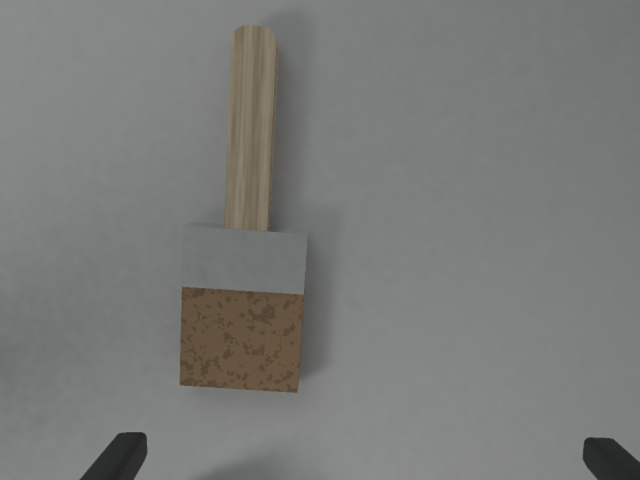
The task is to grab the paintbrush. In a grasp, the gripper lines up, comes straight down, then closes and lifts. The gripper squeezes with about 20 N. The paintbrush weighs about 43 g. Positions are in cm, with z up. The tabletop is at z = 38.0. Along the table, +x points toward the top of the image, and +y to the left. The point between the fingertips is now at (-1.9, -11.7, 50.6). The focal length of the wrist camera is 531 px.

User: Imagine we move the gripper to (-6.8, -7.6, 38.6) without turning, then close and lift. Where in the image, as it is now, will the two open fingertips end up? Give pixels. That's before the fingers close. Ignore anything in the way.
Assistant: (147, 400) and (355, 402)

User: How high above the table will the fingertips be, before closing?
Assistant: 0.6 cm

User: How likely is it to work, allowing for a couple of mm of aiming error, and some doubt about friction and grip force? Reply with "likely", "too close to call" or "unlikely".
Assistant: unlikely
